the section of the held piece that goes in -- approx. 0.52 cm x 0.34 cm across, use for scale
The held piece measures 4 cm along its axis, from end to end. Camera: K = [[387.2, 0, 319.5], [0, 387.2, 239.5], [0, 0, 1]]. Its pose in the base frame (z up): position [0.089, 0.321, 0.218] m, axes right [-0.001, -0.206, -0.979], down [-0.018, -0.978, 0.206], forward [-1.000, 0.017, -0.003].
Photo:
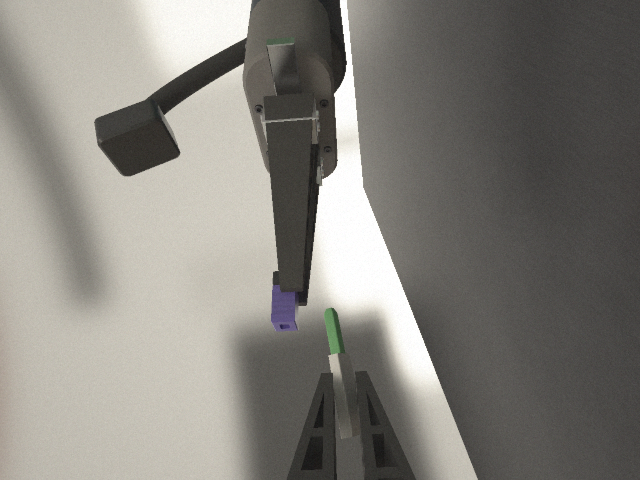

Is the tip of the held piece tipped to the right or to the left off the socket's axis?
left
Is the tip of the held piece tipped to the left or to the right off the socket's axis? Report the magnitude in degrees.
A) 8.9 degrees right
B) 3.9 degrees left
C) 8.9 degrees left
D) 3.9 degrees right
C
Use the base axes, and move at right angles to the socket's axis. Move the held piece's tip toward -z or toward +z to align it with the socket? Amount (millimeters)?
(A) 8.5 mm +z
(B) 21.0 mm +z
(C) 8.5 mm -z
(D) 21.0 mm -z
B
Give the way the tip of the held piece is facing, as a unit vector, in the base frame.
[-0.37, 0.93, -0.01]
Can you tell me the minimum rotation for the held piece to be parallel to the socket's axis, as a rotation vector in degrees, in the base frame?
[-7, -3, 11]
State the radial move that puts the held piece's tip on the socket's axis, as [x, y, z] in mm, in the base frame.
[-24.9, -12.2, 21.0]
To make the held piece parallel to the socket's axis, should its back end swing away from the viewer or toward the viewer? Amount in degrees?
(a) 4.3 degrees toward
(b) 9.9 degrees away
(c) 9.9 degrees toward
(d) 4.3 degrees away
c
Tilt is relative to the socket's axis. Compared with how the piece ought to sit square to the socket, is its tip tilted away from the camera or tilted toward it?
Toward it
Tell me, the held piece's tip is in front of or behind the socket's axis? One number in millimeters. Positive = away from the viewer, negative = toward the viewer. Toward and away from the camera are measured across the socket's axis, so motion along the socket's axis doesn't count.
-30.3
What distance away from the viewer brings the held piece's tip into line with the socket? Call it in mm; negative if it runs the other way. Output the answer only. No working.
30.3
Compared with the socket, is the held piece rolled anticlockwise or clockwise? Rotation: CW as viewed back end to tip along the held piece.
anticlockwise
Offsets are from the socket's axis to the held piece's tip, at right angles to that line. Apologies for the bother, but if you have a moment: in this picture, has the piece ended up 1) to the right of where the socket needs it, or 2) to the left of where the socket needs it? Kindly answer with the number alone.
1
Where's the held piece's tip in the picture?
(330, 308)
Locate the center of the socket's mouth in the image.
(284, 326)
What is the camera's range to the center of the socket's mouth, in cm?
16.7 cm
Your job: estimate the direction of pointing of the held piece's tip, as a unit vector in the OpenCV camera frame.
[-0.18, -0.91, 0.38]
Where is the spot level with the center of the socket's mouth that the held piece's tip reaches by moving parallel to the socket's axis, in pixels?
(329, 295)
